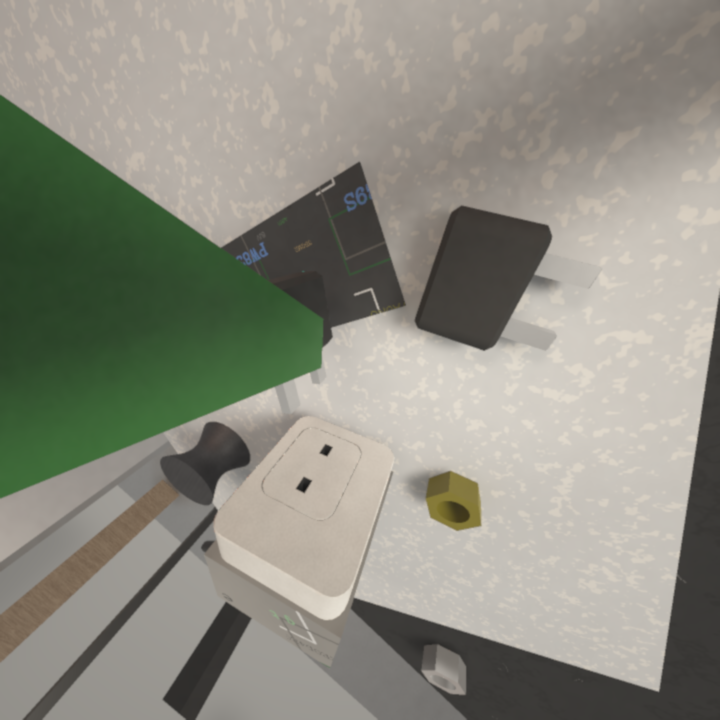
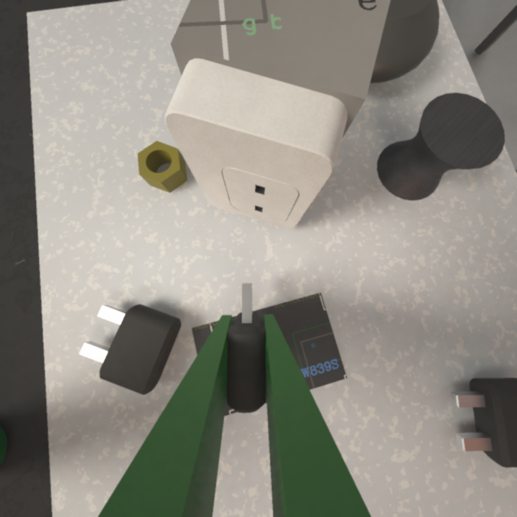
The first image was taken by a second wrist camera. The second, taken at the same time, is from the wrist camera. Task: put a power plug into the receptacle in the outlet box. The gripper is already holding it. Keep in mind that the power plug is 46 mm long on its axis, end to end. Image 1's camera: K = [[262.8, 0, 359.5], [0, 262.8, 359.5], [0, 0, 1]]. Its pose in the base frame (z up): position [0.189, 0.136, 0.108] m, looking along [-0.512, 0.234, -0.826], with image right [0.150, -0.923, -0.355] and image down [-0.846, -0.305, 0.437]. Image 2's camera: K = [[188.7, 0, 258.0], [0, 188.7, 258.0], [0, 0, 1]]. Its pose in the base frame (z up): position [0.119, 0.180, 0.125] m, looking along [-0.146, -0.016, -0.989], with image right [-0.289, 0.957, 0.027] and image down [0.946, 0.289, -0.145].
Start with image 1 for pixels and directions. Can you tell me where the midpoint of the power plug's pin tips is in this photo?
(307,394)
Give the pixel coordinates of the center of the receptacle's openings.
(315,466)
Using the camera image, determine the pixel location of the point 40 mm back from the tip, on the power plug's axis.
(283,297)
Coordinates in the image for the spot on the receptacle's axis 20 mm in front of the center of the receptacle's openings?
(318,438)
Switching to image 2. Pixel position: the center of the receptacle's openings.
(259,200)
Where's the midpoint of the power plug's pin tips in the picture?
(247,282)
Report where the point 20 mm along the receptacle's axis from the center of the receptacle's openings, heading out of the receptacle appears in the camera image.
(247,235)
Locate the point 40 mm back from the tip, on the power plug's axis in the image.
(247,370)
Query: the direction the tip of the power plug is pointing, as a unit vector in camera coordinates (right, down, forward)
[-0.01, -0.99, 0.13]
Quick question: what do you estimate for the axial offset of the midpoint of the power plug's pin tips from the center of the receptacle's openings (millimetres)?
43 mm
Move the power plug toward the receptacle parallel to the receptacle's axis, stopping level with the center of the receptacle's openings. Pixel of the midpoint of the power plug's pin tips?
(272,204)
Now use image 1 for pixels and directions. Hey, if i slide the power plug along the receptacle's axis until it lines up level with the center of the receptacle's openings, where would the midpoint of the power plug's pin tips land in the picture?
(303,461)
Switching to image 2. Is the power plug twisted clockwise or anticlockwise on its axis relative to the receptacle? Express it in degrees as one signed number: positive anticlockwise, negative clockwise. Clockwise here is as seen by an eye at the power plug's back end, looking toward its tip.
0
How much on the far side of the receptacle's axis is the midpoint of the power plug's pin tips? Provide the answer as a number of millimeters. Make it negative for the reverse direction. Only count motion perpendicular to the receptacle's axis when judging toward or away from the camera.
-1
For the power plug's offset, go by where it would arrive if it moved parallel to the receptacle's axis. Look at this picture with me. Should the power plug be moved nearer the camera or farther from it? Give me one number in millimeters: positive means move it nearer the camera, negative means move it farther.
-1 mm
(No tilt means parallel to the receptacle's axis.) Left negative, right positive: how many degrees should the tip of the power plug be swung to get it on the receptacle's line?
17°
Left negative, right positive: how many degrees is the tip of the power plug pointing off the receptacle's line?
-17°
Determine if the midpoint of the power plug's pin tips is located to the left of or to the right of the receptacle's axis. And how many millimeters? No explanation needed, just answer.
Right, 7 mm
